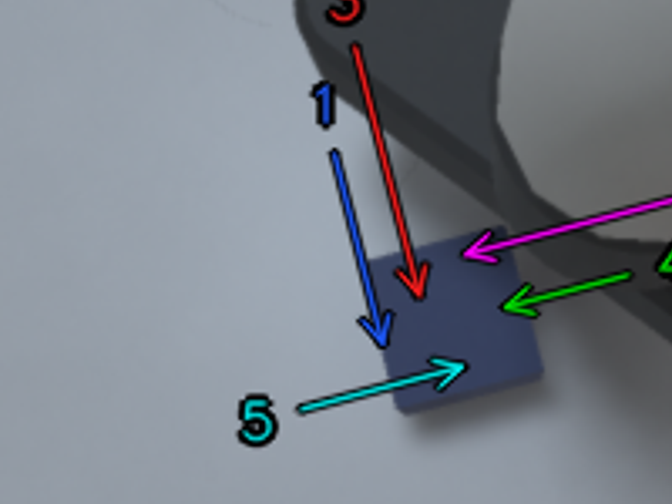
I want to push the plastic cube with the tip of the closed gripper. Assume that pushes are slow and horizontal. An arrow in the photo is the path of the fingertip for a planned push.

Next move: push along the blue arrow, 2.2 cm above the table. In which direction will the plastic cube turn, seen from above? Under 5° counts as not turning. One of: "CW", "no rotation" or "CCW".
CCW
